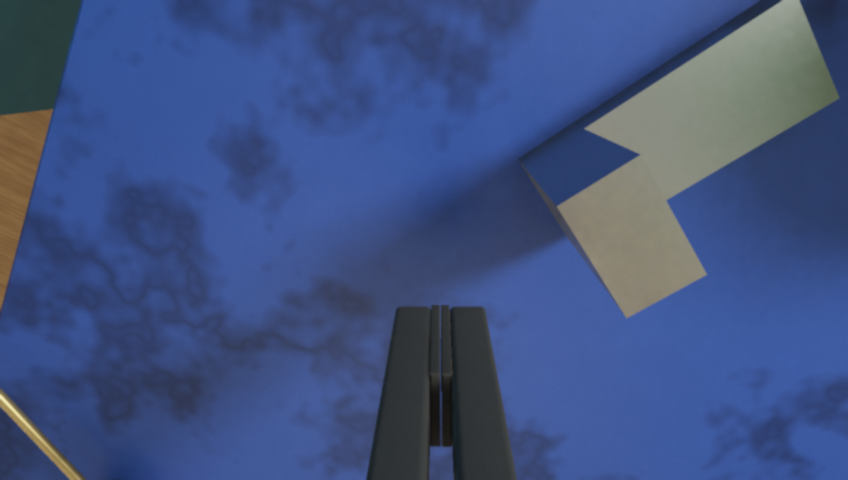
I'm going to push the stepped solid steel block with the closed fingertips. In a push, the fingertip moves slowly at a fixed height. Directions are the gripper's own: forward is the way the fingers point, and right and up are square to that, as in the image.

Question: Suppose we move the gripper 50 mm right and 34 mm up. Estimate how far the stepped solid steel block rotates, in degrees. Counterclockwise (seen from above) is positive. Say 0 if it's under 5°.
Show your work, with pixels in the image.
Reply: The push goes from [440, 335] to [632, 218].
In the image, it goes mostly right.
The center of mass is at [641, 163]. Projected to the push's height, it's at [687, 185].
The push's line passes through the center of mass.
Pushing right, through the center of mass, slides it with almost no turn.
Answer: 0

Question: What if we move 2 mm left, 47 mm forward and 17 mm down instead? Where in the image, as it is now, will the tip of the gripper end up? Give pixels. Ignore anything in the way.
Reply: [435, 312]

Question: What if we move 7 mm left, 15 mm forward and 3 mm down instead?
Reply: [419, 319]

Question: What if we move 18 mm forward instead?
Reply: [440, 306]

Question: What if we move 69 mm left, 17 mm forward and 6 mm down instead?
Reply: [227, 324]
